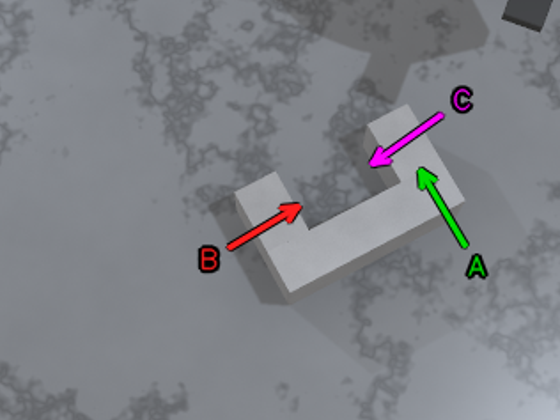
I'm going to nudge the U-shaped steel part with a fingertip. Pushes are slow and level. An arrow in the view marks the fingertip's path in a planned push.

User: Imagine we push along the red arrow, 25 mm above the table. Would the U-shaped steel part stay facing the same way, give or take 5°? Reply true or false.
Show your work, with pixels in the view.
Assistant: The push goes from [229, 247] to [297, 206].
In the view, it goes mostly right.
The center of mass is at [352, 214]. Projected to the push's height, it's at [353, 210].
The push's line passes above the center of mass.
Pushing right, above the center of mass, turns it clockwise.
Answer: false
